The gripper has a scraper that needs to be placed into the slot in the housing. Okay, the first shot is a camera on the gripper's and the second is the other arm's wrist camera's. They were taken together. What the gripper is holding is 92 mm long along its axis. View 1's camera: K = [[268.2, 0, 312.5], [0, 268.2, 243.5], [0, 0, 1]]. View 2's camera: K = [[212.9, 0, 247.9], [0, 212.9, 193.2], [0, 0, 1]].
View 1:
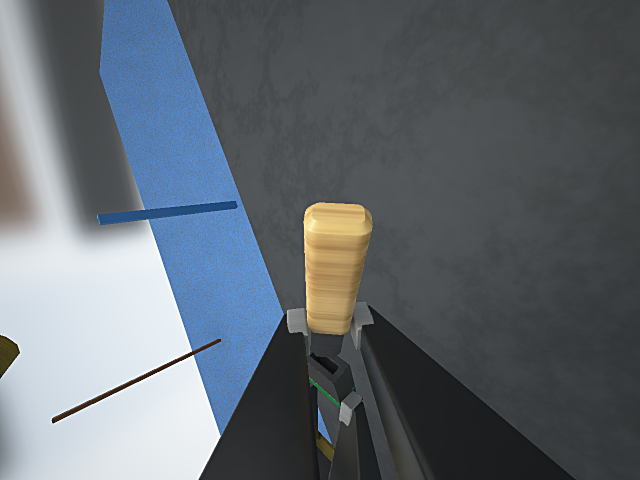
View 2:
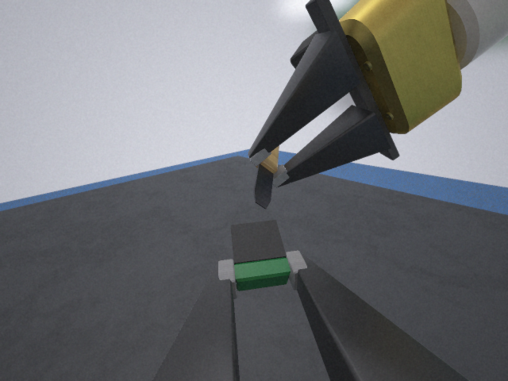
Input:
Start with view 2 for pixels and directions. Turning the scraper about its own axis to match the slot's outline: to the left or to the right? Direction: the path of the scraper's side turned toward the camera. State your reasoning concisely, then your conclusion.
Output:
Across its tip, its midline runs from (255, 202) to (265, 209)
Matched to the slot, that would run from (253, 204) to (267, 206)
So it's rolled about 38° to the right
Answer: left
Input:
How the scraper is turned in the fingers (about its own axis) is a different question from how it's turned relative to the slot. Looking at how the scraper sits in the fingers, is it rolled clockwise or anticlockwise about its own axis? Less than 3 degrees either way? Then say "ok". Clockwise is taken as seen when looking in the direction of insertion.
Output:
clockwise
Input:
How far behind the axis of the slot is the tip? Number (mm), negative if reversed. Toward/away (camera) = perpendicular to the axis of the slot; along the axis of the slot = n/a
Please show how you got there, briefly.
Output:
View 2: tip at (260, 205), slot at (253, 228)
View 1: tip at (325, 356), slot at (324, 360)
Let g be the gap along the axis, d the offset away from view 2's camera, and s the offset to the right in view 2
s ≈ 7.1 mm
In view 2 it looks 12.8 mm out along the axis: 0.82 g - 0.57 d + 0.02 s = 12.8
In view 1 it looks 1.3 mm across the axis (right is positive): 0.93 d + 0.37 s = 1.3
Solving: g = 14.4 mm, d = -1.4 mm
Answer: -1.4
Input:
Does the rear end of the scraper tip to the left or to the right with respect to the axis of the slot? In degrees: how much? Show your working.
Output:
Tip at (260, 205)
30 mm back along its center line: (265, 173)
If it were straight, that would be at (253, 173)
The difference has a component of 11.9 px to the right
At about 1.42 px/mm, that's 11.9 / 1.42 = 8.4 mm
Its rear end leans asin(8.4 / 30) = 16° that way, so its tip points to the left
Answer: 16 degrees right
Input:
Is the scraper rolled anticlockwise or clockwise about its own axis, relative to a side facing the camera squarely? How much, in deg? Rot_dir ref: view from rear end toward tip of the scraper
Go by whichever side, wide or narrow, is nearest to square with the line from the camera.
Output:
35 degrees anticlockwise
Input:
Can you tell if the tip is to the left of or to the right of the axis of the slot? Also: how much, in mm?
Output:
7.1 mm right
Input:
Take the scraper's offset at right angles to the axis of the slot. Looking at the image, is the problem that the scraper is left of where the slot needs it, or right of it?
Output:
It's right of it.
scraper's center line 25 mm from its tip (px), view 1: (327, 334)
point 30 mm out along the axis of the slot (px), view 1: (312, 326)
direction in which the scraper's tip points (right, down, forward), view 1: [0.00, 0.68, 0.74]
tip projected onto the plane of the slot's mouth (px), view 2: (265, 224)
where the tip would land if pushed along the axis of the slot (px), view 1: (330, 371)
